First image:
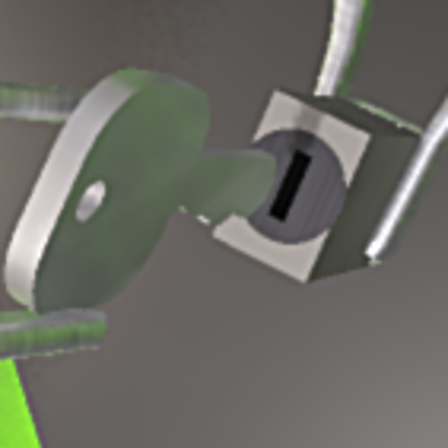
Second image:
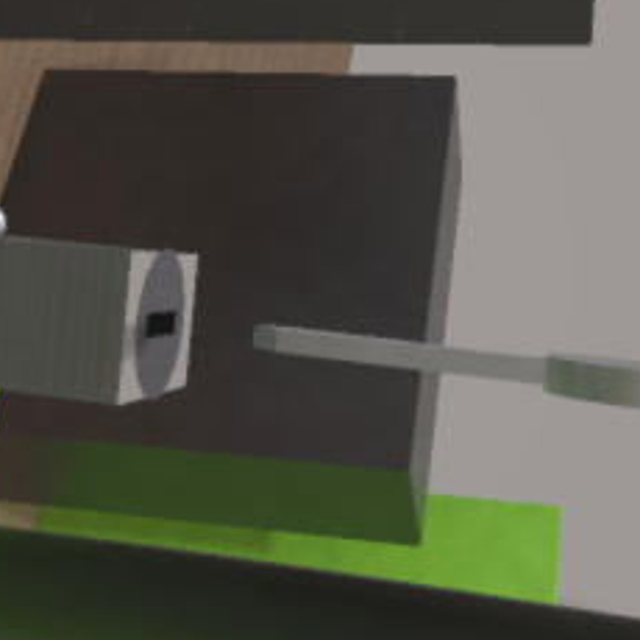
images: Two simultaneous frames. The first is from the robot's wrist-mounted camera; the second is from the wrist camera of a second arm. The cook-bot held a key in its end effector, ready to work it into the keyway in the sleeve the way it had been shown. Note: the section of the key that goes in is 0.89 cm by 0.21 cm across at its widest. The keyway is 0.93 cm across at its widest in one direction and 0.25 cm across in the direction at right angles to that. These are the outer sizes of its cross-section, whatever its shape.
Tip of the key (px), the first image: [262, 186]
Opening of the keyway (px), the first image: [290, 186]
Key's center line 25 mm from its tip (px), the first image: [176, 190]
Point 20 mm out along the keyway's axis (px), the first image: [230, 190]
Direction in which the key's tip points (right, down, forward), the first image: [0.25, -0.01, 0.97]
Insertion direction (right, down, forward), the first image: [0.25, -0.02, 0.97]
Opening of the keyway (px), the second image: [160, 324]
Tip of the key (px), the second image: [256, 335]
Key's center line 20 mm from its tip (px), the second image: [466, 361]
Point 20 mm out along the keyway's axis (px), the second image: [361, 346]
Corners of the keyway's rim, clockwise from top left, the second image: [146, 312], [176, 310], [173, 334], [144, 339]
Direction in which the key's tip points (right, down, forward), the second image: [-0.96, -0.10, 0.27]
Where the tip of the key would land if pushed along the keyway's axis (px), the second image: [160, 324]
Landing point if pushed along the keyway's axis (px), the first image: [290, 185]

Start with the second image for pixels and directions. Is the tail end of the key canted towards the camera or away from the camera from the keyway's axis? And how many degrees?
0 degrees

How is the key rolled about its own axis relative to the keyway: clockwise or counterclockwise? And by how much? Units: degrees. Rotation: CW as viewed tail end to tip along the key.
2 degrees clockwise

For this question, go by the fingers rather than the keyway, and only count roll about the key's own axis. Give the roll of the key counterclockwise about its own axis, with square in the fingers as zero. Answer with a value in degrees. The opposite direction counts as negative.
-22
